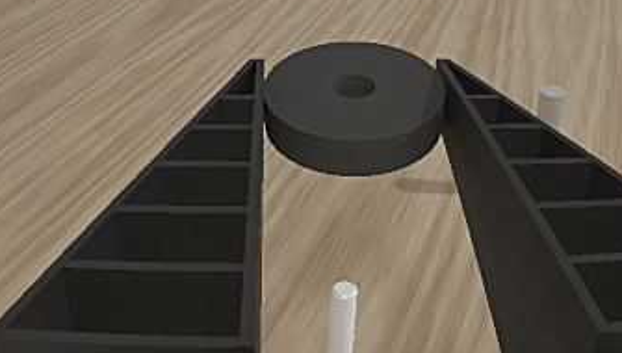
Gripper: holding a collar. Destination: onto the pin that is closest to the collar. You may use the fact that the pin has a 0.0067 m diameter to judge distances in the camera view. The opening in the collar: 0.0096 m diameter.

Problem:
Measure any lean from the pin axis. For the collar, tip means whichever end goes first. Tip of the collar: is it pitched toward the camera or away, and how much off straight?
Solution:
Away, 6.9°
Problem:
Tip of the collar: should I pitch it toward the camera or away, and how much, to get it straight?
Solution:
Toward, 6.9°
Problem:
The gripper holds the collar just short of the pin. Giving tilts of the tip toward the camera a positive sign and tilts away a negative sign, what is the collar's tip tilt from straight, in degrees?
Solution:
-6.9°
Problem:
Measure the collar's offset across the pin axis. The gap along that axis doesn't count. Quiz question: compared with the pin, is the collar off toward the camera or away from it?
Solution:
Away from it
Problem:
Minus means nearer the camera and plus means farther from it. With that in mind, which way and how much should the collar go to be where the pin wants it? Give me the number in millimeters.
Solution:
-4.9 mm
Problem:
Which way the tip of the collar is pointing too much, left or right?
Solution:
It points too much to the right.
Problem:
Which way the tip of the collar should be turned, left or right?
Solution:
It should be turned to the left.
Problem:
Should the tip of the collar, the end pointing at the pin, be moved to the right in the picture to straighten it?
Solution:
No
